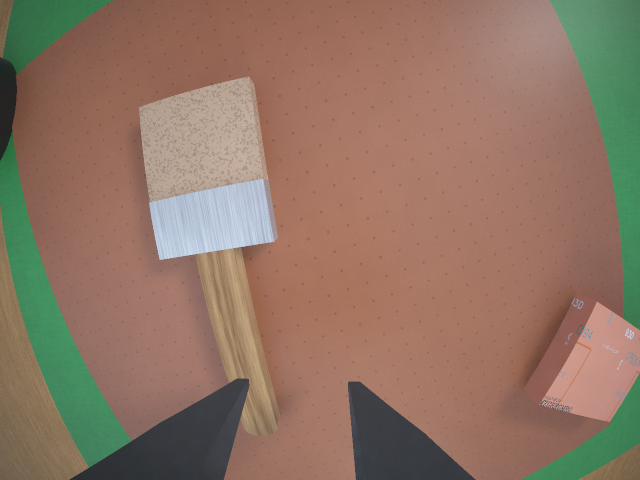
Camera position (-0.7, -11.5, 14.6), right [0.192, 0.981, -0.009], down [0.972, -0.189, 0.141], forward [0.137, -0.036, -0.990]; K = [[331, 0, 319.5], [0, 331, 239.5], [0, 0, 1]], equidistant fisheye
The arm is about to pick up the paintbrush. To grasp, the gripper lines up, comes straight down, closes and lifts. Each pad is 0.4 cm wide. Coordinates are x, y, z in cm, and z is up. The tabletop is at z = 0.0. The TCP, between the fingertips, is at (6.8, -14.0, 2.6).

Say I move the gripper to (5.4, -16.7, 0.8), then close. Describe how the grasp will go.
It's held firmly, and lifts cleanly.

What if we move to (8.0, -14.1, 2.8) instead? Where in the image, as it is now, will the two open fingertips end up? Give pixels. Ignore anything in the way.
(253, 407) and (350, 409)
